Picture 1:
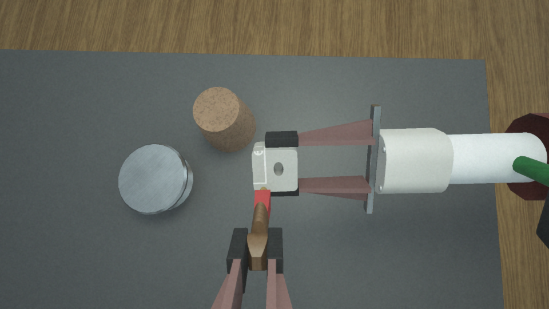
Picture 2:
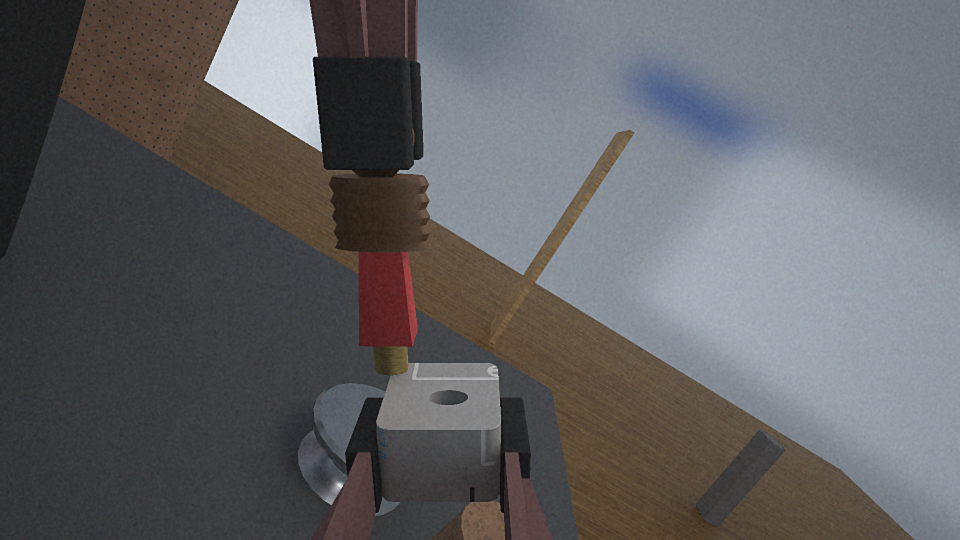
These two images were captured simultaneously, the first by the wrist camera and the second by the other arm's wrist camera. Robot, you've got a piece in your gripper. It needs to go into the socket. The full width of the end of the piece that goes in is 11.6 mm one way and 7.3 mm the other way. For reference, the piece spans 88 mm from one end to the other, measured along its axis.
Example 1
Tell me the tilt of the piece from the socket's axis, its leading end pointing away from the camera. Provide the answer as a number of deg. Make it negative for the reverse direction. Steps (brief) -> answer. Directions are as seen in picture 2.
If it were straight, the piece would be seen about 59° from end-on
It's seen about 59° from end-on
Its tail end leans 59 - 59 = 0°
=> 0
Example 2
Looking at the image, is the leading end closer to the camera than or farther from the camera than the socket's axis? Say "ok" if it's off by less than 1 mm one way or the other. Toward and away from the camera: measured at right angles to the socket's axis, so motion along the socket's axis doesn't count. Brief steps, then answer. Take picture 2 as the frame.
Picture 2: leading end at x=391, y=369, socket at x=448, y=397
Picture 1: leading end at x=263, y=192, socket at x=278, y=169
Let g be the gap along the axis, d the offset away from picture 2's camera, and s the offset to the right in picture 2
s ≈ -18.2 mm
In picture 2 it looks 10.0 mm out along the axis: 0.83 g + 0.56 d + 0.04 s = 10.0
In picture 1 it looks -12.8 mm across the axis (right is positive): -0.99 d - 0.16 s = -12.8
Solving: g = 2.2 mm, d = 15.9 mm
=> farther
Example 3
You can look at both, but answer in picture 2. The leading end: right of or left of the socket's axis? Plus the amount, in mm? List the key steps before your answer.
Leading end at x=391, y=369, socket at x=448, y=397
Gap along the axis ≈ 2.1 mm
Pushed straight in, it lands at x=392, y=375
Its miss has a component of 55.2 px left
Scale that way ≈ 3.04 px/mm
Offset = 55.2 / 3.04 = 18.2 mm
=> left, 18.2 mm
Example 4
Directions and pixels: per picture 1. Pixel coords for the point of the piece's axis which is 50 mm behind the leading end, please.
x=260, y=225
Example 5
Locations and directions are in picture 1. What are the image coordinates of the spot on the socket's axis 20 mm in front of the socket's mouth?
x=278, y=178
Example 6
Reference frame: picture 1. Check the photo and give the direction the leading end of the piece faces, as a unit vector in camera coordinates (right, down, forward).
[0.01, -0.32, 0.95]
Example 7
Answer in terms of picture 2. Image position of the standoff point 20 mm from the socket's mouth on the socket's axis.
x=447, y=341
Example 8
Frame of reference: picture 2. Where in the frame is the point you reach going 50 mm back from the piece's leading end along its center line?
x=381, y=228
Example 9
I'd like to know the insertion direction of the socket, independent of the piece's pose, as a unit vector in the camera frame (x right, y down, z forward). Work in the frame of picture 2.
[0.00, 0.94, 0.34]
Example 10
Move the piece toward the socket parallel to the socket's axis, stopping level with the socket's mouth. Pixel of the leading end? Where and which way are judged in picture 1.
x=263, y=191
